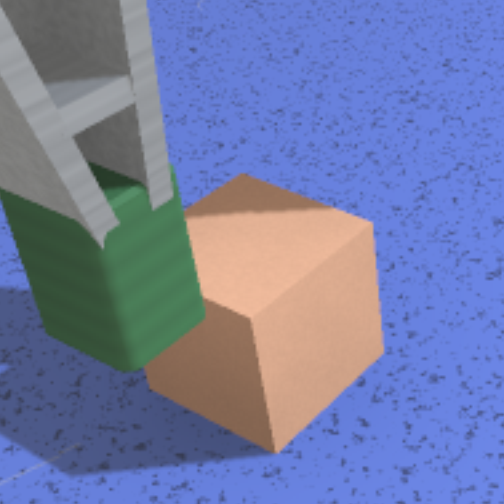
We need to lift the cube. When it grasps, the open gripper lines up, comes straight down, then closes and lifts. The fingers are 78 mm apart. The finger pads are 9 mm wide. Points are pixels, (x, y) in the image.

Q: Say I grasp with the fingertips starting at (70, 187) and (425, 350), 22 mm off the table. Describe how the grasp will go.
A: It's held firmly, and lifts cleanly.
